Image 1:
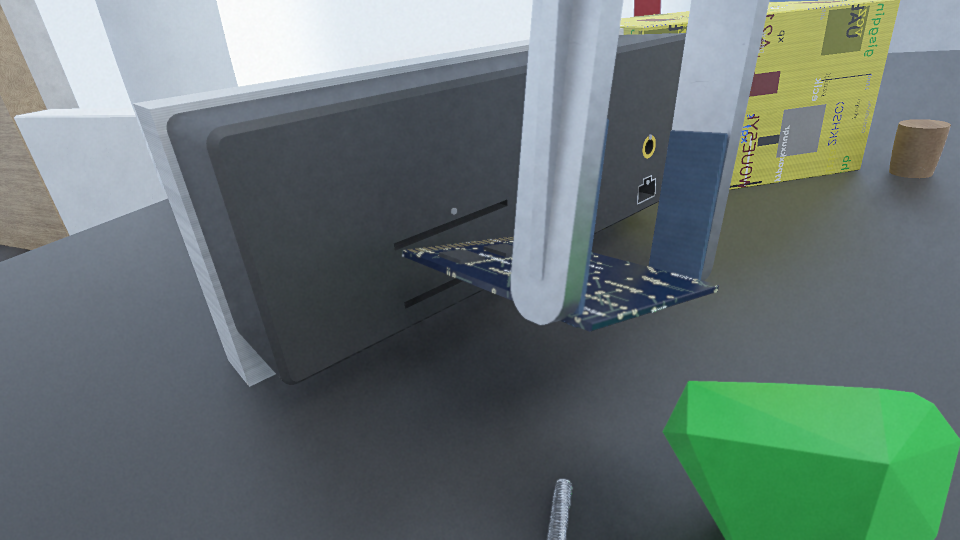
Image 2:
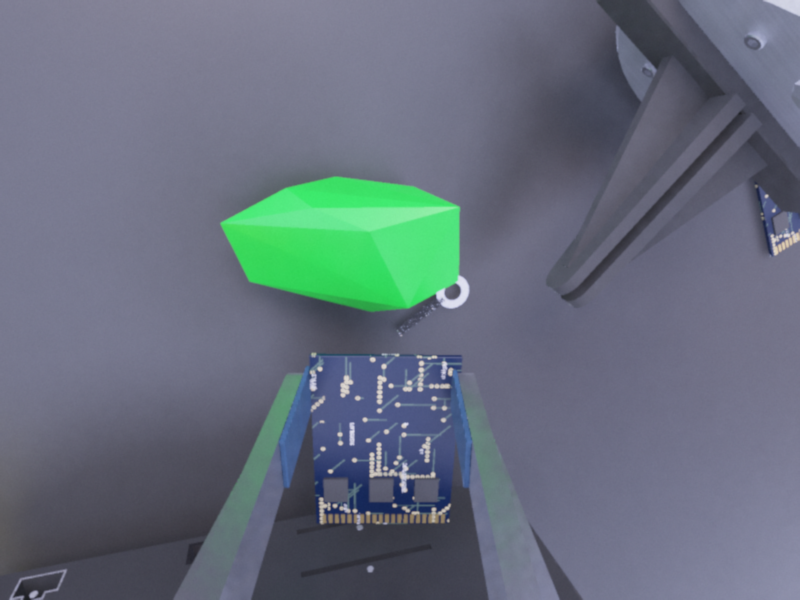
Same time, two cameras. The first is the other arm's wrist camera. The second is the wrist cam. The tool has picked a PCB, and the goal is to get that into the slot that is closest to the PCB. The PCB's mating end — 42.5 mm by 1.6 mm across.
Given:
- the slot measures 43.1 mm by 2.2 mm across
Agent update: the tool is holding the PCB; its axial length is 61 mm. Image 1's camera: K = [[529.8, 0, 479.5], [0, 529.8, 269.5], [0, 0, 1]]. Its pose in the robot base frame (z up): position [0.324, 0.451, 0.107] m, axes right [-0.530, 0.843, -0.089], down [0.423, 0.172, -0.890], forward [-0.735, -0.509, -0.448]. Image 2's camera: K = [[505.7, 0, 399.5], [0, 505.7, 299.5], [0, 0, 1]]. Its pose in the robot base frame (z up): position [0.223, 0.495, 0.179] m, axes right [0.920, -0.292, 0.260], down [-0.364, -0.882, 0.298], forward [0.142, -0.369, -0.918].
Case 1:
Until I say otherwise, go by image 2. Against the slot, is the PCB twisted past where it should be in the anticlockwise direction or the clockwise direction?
clockwise
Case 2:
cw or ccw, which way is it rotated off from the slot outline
cw
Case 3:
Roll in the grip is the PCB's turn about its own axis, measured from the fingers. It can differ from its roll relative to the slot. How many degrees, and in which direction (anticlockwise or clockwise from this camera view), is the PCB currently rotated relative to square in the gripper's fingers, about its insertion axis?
2°, anticlockwise
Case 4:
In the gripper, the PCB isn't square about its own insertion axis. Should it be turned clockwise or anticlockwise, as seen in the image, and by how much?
clockwise, 2°
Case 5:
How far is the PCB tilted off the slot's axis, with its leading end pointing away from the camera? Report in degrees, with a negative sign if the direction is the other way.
4
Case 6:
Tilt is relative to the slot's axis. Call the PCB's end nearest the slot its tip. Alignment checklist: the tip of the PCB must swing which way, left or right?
right
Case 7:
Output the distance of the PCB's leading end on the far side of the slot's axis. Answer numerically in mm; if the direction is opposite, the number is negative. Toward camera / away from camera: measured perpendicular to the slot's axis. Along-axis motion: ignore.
2
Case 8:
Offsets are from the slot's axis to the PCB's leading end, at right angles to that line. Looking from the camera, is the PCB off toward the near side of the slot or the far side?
Far side
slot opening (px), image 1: (455, 223)
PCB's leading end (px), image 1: (468, 244)
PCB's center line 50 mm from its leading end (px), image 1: (616, 291)
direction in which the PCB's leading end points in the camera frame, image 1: [-0.63, -0.23, 0.74]
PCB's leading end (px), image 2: (382, 521)
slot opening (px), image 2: (368, 560)
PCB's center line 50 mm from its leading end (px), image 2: (385, 388)
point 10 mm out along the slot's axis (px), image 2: (366, 535)
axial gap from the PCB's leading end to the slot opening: 13 mm
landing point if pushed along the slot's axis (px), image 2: (383, 553)
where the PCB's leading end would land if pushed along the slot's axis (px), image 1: (440, 233)
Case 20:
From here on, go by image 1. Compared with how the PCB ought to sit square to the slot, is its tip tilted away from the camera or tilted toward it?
Away from the camera
